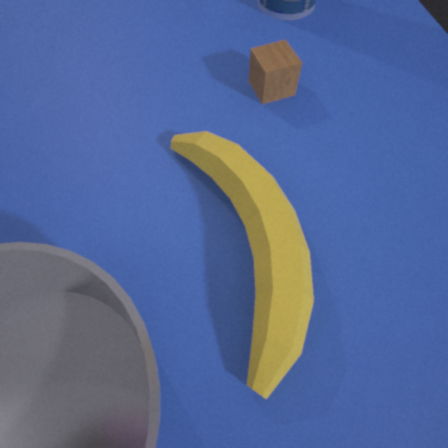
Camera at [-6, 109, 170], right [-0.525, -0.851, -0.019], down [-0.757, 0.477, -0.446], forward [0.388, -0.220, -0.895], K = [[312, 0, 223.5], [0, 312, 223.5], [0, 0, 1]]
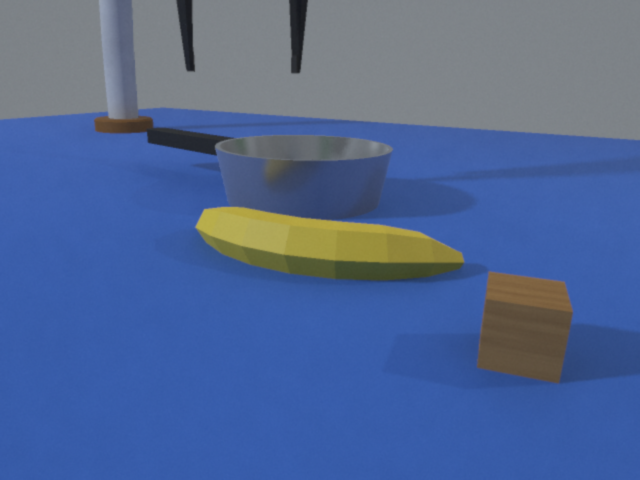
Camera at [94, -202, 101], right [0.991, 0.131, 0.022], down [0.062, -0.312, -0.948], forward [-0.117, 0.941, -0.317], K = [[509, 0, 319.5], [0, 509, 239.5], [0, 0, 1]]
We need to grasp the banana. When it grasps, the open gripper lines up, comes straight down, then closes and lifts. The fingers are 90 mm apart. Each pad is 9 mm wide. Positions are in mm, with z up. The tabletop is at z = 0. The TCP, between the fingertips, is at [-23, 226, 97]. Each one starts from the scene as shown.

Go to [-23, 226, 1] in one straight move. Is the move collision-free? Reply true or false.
false

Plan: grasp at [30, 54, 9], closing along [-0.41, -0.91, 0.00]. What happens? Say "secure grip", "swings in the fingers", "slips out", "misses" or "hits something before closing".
secure grip

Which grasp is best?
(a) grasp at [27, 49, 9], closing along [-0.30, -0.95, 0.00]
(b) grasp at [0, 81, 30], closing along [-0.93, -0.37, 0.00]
(a)
